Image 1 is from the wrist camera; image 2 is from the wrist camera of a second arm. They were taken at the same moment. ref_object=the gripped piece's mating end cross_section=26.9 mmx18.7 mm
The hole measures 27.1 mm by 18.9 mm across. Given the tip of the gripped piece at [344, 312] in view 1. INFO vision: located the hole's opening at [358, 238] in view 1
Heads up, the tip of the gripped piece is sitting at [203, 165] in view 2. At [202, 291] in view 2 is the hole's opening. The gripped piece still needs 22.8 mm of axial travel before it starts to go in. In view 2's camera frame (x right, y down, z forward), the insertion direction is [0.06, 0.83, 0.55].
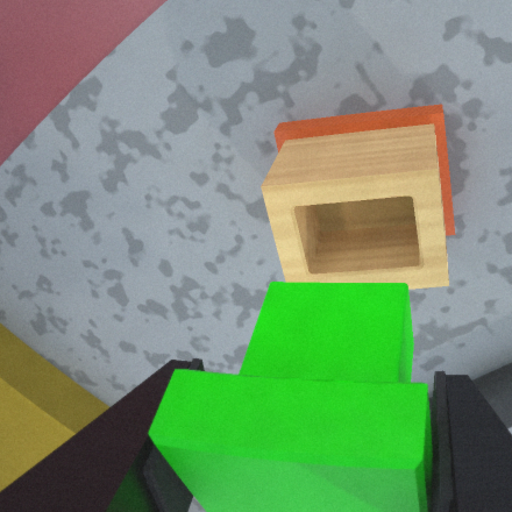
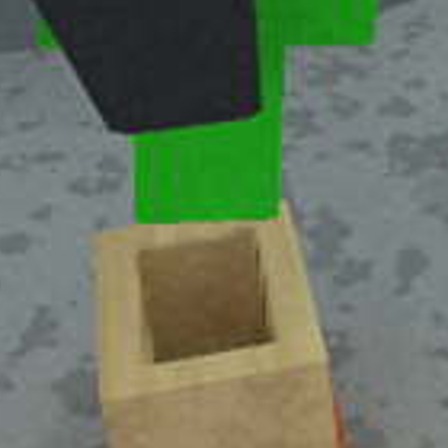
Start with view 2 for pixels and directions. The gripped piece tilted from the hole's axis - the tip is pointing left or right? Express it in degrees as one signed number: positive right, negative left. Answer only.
-7
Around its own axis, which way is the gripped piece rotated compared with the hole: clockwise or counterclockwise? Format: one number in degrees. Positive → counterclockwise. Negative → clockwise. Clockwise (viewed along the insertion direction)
-3
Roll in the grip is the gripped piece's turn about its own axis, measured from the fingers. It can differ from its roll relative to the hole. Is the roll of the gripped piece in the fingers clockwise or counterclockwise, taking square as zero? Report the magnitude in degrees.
5° counterclockwise
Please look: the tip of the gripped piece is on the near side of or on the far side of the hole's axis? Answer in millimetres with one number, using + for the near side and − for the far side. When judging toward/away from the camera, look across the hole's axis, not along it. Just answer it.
+1.2
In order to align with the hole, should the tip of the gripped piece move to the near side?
No
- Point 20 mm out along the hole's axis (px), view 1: [349, 291]
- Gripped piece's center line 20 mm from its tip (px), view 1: [327, 394]
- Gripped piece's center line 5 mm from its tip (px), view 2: [203, 136]
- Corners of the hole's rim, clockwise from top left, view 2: [134, 248], [254, 228], [277, 339], [143, 363]
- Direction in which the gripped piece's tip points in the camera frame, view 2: [-0.08, 0.81, 0.58]
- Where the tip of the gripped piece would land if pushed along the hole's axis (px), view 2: [223, 292]
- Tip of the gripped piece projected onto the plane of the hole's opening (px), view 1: [355, 250]
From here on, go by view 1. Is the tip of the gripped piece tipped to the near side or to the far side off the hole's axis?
Near side
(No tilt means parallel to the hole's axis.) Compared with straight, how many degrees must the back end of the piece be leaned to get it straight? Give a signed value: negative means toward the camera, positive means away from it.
-8°
